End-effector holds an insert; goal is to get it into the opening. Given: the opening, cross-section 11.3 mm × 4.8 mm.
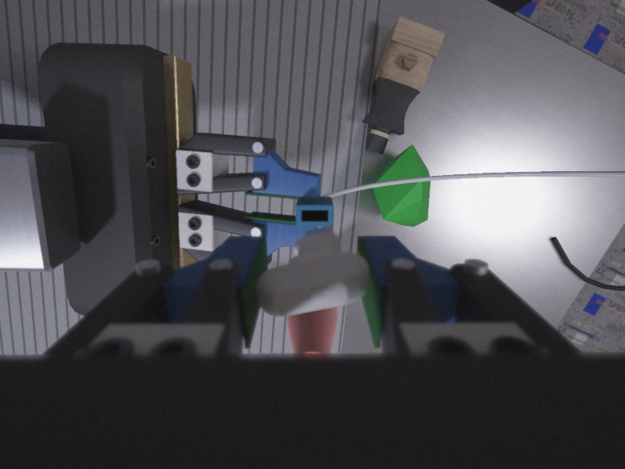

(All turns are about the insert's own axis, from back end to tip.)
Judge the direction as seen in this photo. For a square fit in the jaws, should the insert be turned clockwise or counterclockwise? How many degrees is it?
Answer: 13 deg clockwise
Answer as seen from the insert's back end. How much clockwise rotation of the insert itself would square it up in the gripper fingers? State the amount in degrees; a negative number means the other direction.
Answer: 13
